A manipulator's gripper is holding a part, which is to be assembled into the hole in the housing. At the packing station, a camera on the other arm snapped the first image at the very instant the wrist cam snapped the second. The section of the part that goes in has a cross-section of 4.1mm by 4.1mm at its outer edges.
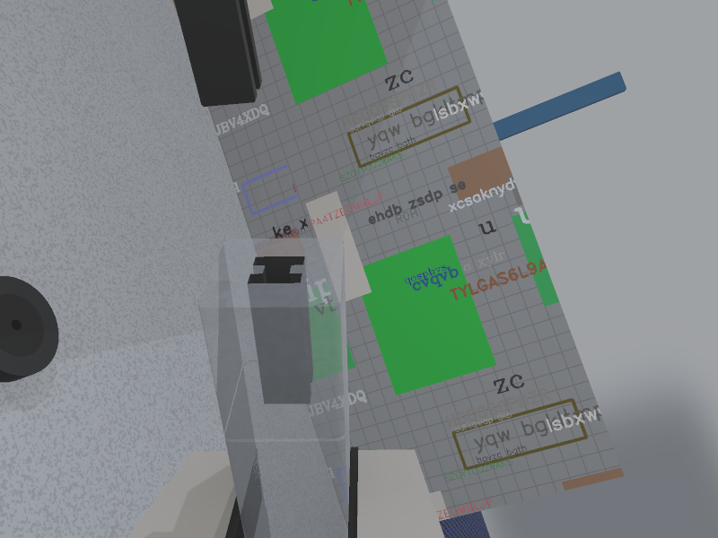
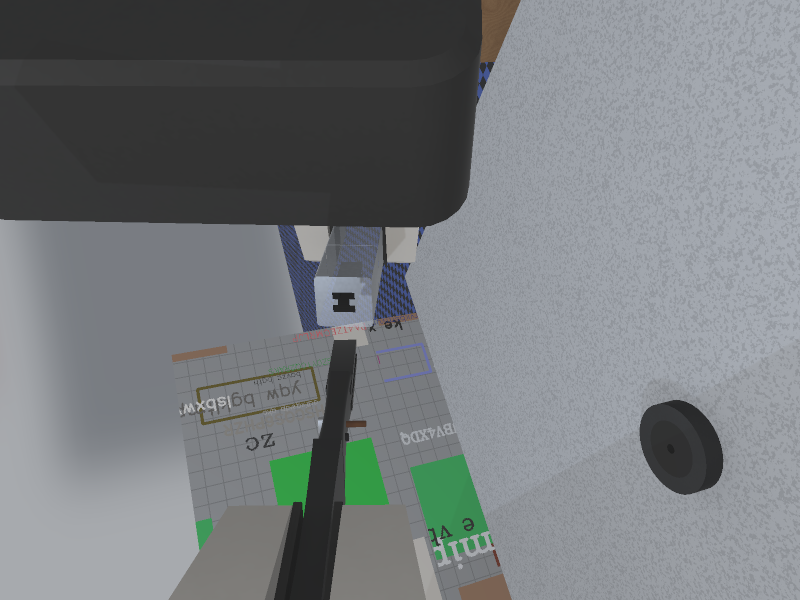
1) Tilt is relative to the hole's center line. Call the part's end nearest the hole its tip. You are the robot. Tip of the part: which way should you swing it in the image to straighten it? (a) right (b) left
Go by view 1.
b
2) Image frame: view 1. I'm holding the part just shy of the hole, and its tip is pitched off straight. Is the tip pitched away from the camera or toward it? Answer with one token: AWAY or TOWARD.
AWAY
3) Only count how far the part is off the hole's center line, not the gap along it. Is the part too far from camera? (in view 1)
Yes
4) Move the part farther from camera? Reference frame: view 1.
No
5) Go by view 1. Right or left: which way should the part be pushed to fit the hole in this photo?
It should be pushed to the right.
